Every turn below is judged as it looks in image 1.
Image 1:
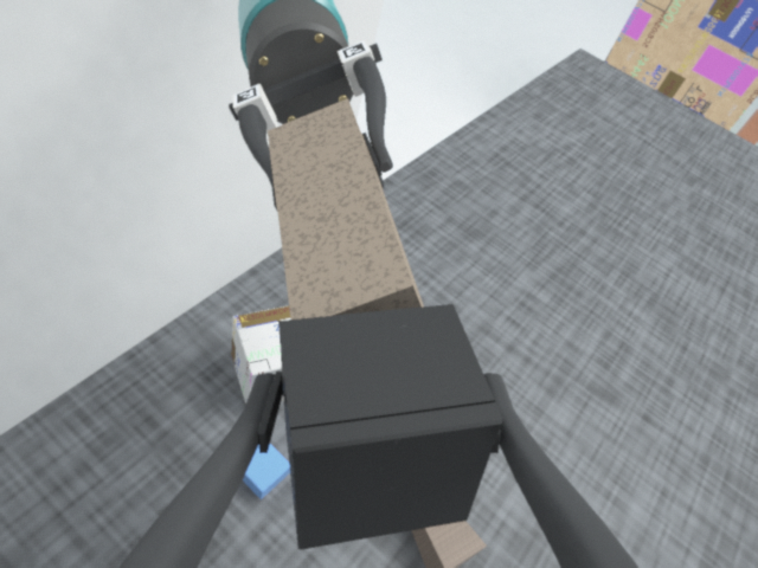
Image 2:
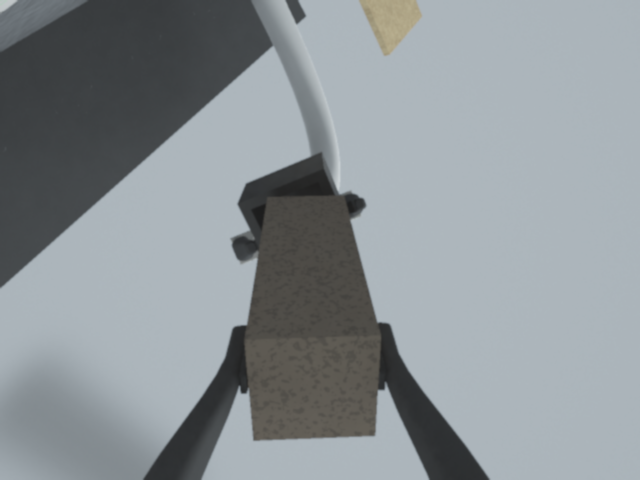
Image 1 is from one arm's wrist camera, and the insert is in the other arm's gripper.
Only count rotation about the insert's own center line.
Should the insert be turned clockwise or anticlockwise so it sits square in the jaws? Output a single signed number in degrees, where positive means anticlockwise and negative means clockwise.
0.0
